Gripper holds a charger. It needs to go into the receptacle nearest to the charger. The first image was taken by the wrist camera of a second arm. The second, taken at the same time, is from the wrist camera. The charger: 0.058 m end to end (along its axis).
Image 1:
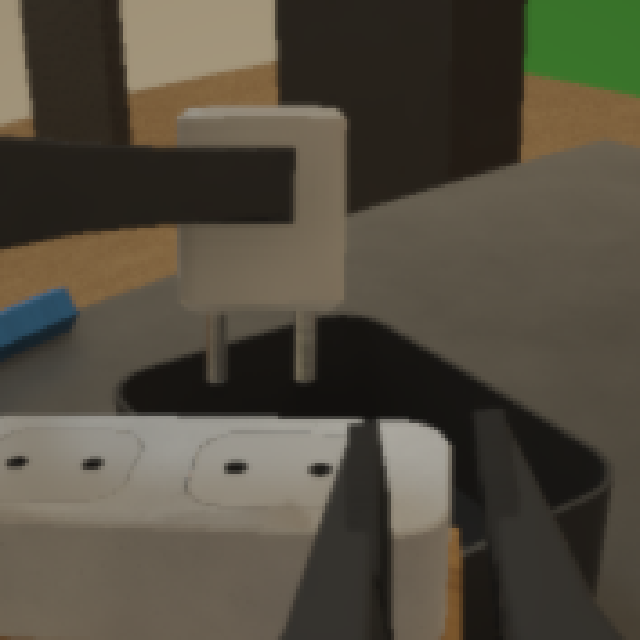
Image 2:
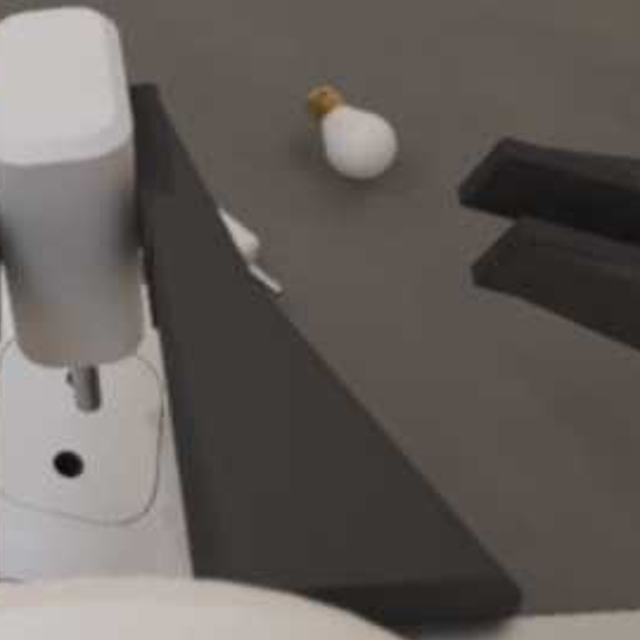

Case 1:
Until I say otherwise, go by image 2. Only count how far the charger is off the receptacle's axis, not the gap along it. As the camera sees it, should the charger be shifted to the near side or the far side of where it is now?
the far side

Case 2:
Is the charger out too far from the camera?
No

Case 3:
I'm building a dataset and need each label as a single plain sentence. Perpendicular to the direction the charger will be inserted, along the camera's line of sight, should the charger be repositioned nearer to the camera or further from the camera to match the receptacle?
It should be repositioned further from the camera.

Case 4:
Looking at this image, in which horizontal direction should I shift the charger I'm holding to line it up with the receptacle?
To the right.

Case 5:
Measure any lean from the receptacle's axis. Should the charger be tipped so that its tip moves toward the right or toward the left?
Its tip should move toward the left.

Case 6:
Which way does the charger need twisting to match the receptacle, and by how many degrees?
Clockwise, 10°

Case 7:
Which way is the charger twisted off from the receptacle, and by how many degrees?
Counterclockwise, 10°
